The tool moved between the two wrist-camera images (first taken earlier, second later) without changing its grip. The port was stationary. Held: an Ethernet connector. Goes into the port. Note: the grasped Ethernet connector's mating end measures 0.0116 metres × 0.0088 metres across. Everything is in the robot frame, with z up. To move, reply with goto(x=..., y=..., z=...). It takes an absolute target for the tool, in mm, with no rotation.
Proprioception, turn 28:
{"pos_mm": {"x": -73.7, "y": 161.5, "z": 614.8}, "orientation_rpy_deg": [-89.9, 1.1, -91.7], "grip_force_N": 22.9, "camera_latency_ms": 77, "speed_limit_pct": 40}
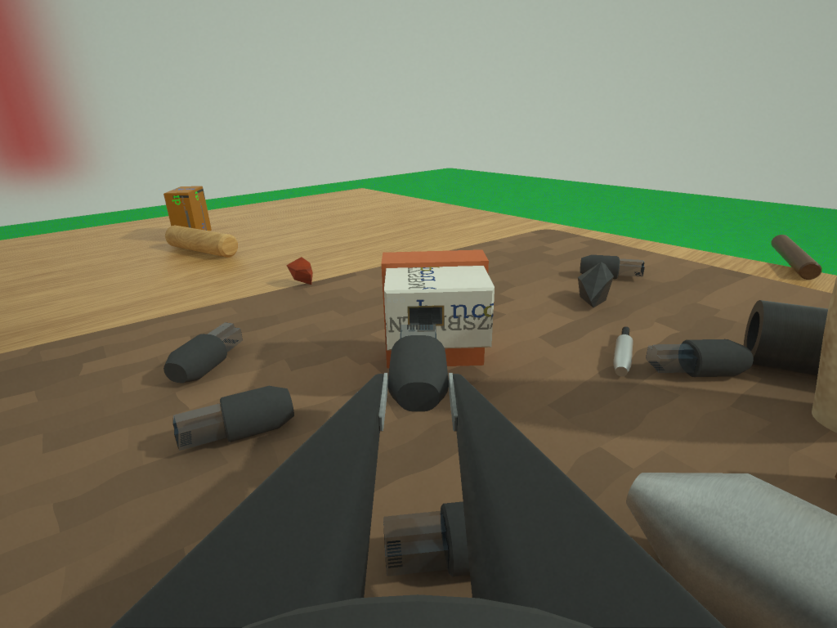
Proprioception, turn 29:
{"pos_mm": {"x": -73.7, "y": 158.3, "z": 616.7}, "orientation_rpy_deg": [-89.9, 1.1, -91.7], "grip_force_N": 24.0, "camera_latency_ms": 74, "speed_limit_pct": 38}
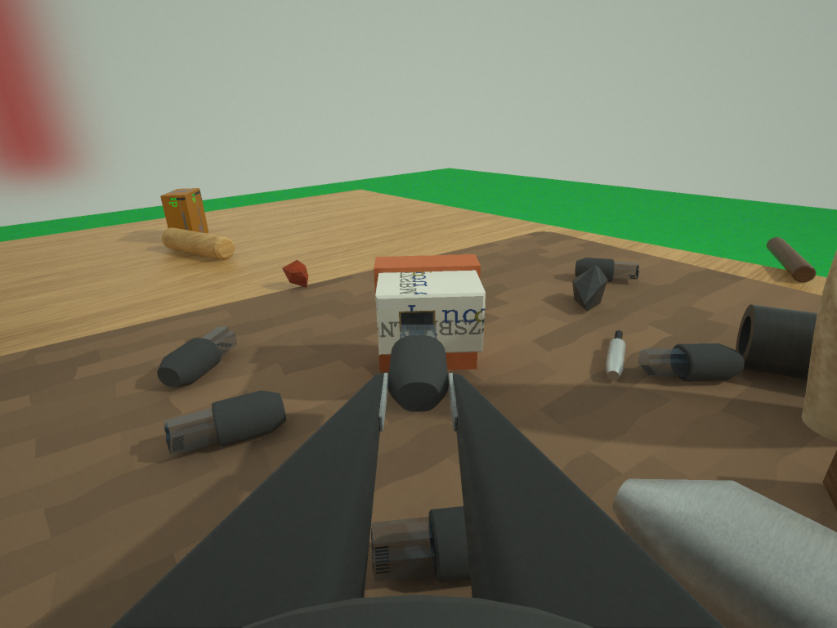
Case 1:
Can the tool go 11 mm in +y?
goto(x=-73.7, y=169.3, z=616.7)
